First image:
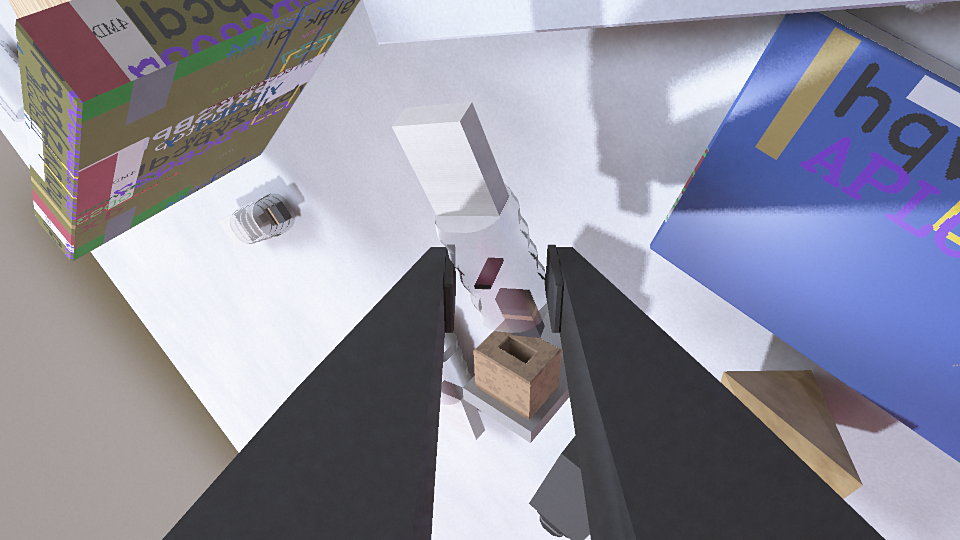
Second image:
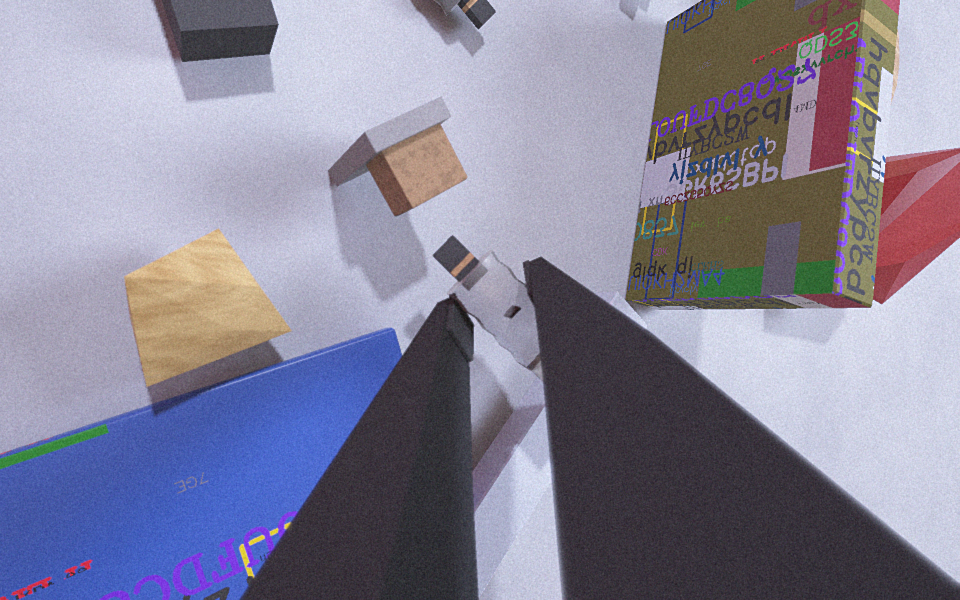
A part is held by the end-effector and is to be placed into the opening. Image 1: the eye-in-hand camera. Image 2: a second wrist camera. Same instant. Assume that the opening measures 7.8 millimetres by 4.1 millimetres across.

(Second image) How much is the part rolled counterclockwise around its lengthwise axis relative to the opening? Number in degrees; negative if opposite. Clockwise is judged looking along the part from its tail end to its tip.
16
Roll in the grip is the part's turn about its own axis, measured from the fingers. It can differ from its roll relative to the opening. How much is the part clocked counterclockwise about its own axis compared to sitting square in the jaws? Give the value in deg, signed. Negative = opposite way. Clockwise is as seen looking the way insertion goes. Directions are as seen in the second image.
-22
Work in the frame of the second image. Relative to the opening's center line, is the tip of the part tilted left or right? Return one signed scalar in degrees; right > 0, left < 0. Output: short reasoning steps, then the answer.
Tip at (442, 245)
30 mm back along its center line: (528, 330)
If it were straight, that would be at (498, 349)
The difference has a component of 34.9 px right
At about 3.99 px/mm, that's 34.9 / 3.99 = 8.7 mm
Its tail end leans asin(8.7 / 30) = 17° that way, so its tip points left
Answer: -17
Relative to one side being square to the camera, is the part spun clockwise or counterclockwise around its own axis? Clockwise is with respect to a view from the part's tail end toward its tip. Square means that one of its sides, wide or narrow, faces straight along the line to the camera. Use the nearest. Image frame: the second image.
clockwise
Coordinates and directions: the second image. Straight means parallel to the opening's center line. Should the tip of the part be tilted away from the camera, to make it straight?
No
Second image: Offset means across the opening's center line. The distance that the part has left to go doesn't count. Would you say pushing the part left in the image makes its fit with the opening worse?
Yes
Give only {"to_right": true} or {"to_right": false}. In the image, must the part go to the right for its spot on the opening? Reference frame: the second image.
{"to_right": true}
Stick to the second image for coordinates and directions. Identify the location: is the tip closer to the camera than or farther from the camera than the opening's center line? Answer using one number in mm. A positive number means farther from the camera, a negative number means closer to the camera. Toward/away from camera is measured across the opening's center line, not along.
-3.3
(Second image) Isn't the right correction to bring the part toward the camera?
No
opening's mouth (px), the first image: (517, 349)
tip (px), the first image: (528, 331)
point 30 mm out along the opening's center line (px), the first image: (519, 254)
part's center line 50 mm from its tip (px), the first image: (446, 148)
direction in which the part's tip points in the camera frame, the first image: [0.33, 0.68, 0.65]
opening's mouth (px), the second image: (431, 198)
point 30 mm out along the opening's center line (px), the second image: (488, 304)
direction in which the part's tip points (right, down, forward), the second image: [-0.71, -0.70, -0.13]
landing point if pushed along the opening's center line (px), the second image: (420, 204)
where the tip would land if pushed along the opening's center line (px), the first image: (527, 362)
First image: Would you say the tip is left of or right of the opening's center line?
right
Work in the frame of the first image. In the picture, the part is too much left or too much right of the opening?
Too much right
